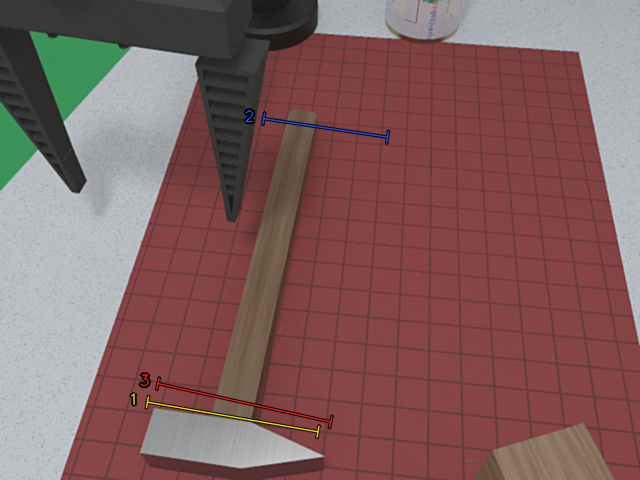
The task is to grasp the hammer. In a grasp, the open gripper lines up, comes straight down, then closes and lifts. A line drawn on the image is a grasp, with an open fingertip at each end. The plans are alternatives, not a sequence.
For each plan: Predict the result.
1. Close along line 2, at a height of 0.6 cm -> It swings in the fingers, since they grip too far from its center of mass.
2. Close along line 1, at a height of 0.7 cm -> It's held firmly, and lifts cleanly.
